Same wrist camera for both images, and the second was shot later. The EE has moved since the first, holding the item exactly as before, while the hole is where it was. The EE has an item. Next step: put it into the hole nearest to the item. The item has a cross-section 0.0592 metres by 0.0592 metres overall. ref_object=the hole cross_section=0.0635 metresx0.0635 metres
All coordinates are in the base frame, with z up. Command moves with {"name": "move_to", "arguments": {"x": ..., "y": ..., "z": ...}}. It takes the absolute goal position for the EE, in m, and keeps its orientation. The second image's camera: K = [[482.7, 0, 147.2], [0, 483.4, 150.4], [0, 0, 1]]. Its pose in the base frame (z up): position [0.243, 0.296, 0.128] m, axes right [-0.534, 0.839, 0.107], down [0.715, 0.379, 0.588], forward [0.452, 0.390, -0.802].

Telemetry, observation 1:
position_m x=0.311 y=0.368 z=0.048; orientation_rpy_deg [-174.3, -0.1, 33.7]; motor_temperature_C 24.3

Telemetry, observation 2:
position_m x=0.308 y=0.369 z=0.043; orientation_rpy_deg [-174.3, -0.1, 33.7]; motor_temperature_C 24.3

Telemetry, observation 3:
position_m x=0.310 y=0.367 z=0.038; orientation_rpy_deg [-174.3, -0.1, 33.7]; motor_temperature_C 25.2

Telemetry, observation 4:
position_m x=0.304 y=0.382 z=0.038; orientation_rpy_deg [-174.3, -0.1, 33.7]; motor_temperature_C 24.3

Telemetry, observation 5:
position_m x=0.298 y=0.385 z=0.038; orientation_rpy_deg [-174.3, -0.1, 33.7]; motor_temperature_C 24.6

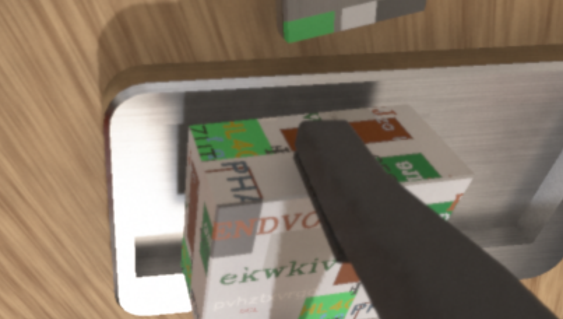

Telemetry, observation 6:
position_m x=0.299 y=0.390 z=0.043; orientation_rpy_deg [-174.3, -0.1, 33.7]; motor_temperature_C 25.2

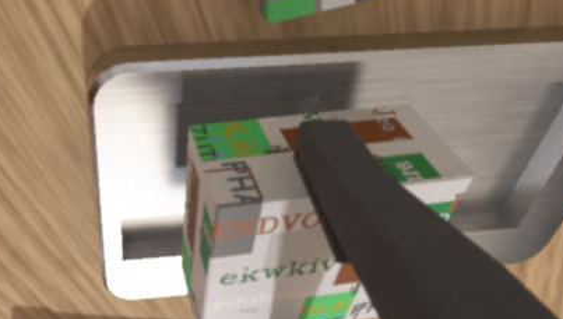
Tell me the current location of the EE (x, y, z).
x=0.299 y=0.390 z=0.043
